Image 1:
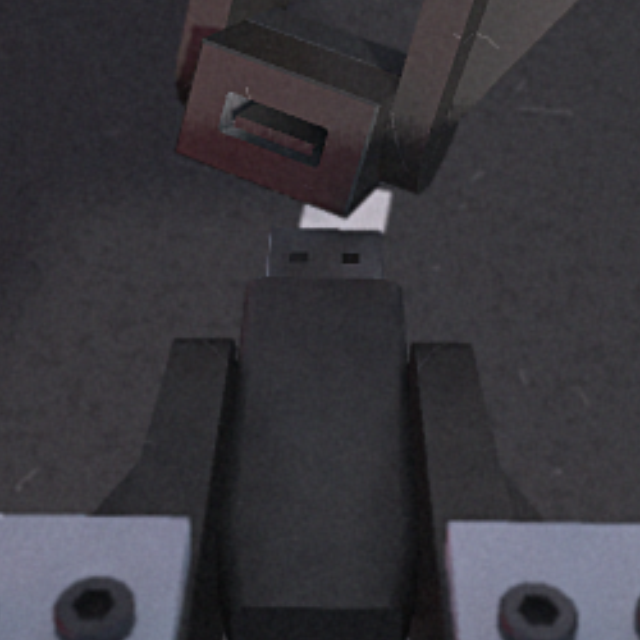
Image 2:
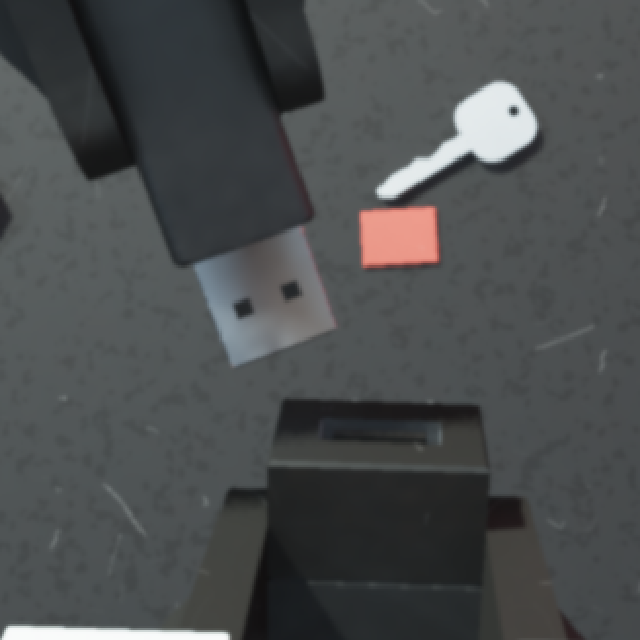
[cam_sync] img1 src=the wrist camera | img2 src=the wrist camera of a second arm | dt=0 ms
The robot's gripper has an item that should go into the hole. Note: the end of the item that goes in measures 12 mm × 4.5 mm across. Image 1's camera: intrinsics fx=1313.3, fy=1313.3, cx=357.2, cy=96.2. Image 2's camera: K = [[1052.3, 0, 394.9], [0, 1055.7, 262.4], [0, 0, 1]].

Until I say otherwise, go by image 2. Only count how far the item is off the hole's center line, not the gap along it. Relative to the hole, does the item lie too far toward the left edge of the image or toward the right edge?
It lies too far toward the left edge.
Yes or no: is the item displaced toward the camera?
No
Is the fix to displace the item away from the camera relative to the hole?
No
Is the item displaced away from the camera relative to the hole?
Yes
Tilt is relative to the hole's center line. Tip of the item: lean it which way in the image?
Left
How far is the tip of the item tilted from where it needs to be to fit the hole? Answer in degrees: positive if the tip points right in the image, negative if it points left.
+20°
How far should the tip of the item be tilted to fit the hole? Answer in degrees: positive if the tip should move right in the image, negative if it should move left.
-20°
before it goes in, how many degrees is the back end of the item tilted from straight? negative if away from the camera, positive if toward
-11°
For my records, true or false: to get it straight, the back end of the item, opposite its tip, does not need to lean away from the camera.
True
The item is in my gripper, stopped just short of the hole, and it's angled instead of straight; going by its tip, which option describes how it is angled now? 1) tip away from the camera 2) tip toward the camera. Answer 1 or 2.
2
